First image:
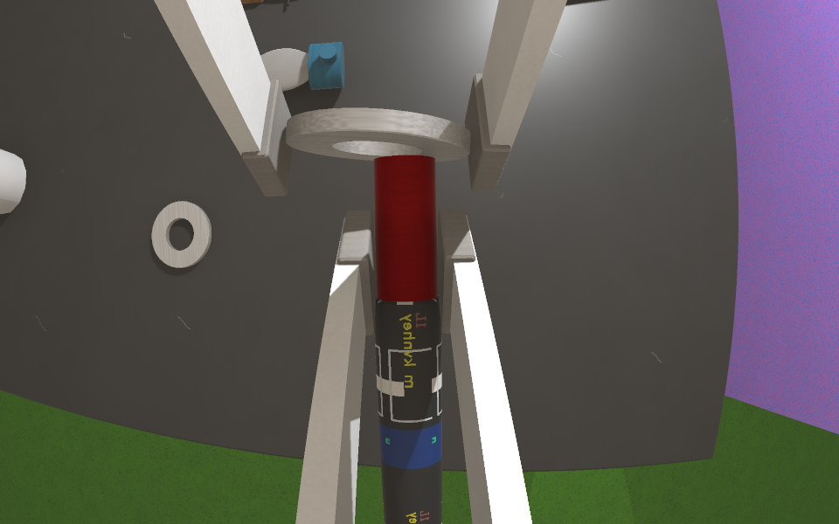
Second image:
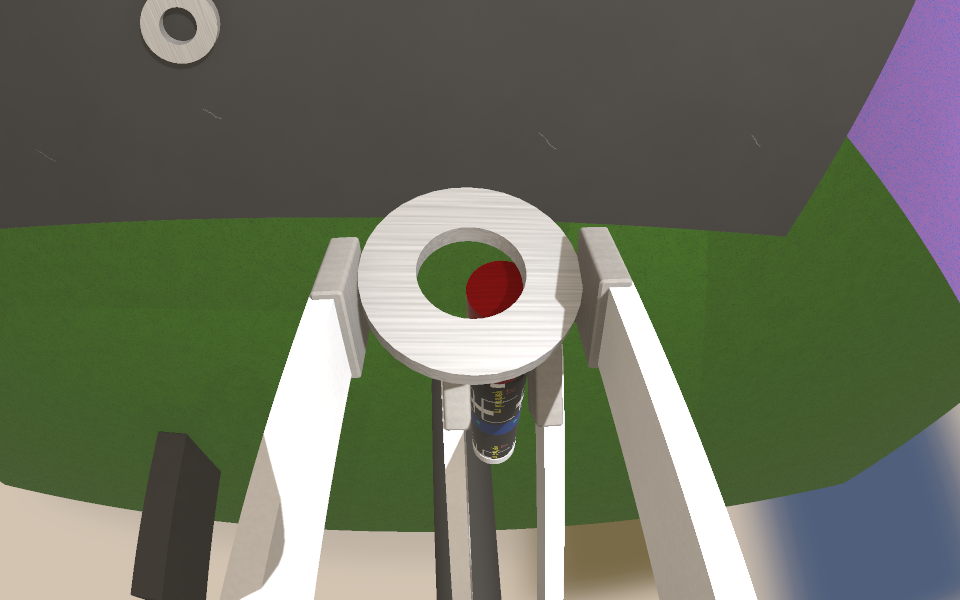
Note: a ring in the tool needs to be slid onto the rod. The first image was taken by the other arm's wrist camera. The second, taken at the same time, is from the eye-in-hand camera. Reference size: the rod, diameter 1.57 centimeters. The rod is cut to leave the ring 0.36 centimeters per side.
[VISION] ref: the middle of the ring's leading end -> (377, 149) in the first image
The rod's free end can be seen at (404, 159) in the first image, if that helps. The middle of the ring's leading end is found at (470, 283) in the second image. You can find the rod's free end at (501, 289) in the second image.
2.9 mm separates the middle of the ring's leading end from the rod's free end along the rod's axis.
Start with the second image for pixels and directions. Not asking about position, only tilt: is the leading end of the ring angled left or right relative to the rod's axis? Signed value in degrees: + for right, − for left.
-5
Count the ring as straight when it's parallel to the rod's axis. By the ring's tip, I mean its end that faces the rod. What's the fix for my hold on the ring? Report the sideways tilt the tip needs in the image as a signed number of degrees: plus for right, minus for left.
5°
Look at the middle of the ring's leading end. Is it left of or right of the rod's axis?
left
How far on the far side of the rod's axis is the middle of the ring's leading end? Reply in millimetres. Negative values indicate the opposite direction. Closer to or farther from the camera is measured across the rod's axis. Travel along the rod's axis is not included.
0
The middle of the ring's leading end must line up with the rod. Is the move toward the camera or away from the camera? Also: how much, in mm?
0 mm
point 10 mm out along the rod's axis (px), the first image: (403, 121)
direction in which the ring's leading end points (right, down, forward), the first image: [-0.07, 0.99, 0.08]
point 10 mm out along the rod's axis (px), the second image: (503, 263)
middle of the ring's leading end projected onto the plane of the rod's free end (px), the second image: (470, 290)
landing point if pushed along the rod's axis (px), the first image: (377, 160)
